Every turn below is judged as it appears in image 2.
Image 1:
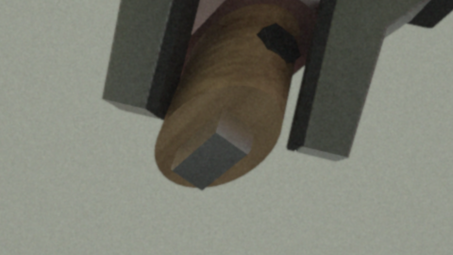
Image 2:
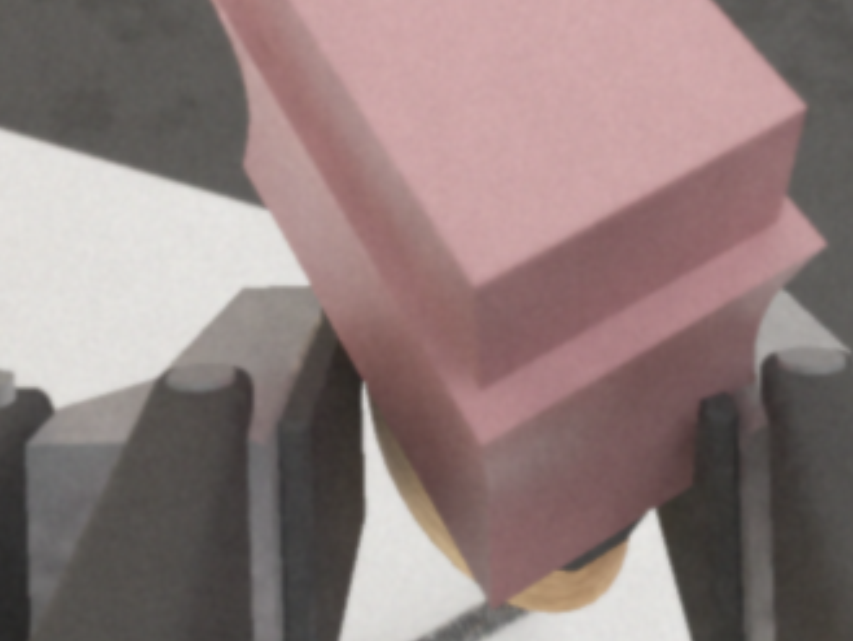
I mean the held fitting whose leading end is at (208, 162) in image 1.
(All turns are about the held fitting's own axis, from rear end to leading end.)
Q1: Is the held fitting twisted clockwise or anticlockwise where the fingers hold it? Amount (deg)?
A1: Anticlockwise, 29 deg
